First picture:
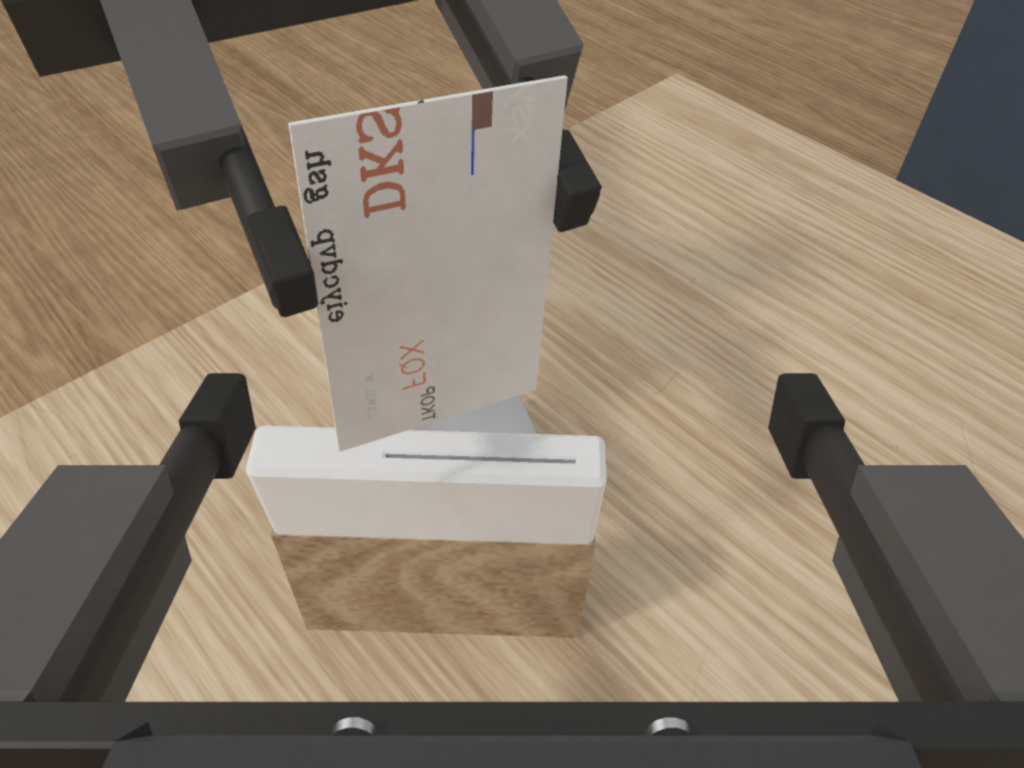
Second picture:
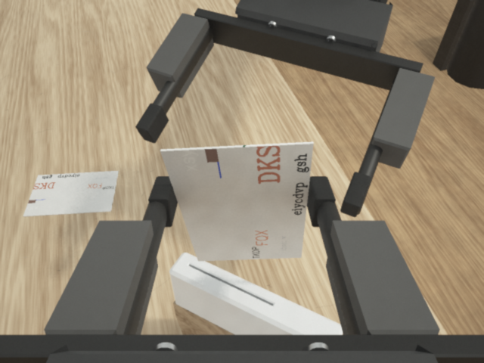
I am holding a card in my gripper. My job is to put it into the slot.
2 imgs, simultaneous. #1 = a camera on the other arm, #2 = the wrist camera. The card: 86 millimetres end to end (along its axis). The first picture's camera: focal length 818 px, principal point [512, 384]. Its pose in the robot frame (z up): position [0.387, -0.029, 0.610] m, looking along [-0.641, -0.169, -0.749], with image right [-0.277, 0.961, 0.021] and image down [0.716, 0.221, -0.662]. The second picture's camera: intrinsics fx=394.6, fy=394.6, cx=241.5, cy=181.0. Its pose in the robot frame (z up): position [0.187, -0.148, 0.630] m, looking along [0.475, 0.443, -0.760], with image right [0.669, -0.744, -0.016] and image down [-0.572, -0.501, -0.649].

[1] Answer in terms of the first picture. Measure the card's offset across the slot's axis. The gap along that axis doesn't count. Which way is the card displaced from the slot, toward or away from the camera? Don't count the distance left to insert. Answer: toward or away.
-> toward

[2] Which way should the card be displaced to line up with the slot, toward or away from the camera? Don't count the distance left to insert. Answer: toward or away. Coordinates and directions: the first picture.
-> away

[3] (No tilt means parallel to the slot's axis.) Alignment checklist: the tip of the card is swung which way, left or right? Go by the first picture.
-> left

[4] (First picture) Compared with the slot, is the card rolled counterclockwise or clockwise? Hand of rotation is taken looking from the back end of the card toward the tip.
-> counterclockwise

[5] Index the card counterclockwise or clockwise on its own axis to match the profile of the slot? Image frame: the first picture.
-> clockwise

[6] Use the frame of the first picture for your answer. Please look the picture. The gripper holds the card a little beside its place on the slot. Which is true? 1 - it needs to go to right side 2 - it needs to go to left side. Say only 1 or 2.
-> 1

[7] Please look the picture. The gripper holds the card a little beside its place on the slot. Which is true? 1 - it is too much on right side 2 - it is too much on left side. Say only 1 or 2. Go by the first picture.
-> 2

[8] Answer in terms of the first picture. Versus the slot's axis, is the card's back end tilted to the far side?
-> yes

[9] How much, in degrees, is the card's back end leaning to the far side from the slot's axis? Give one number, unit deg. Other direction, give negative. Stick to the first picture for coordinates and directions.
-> 8
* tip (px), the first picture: [441, 418]
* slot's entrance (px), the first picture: [480, 457]
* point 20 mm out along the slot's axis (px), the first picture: [479, 417]
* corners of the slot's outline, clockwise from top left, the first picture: [388, 452], [573, 458], [573, 462], [387, 456]
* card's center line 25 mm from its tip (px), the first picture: [440, 346]
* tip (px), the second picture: [249, 258]
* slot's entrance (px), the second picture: [229, 283]
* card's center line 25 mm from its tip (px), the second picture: [246, 234]
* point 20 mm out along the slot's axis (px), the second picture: [229, 264]
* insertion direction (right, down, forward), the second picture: [-0.02, 0.70, 0.71]
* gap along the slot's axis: 0.0255 m
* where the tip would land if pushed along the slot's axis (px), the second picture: [247, 284]
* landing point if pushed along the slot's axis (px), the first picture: [446, 470]

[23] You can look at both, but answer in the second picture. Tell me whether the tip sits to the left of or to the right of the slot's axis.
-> right

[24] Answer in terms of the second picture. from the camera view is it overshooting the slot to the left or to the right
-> to the right
